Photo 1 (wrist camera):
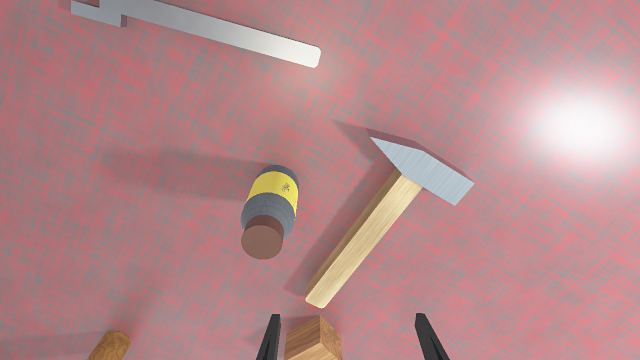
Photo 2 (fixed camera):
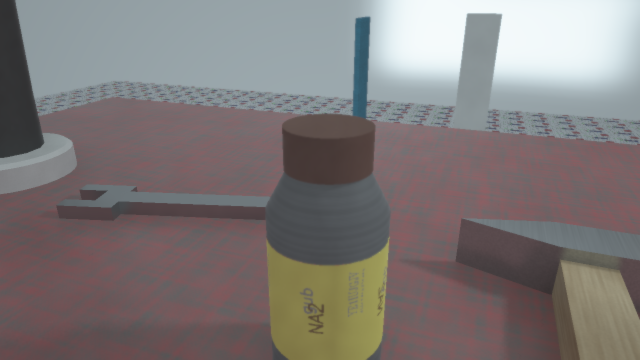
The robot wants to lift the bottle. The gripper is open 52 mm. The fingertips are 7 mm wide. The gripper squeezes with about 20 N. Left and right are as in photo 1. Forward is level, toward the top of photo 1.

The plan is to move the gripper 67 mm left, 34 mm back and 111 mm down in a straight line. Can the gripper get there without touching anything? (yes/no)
no
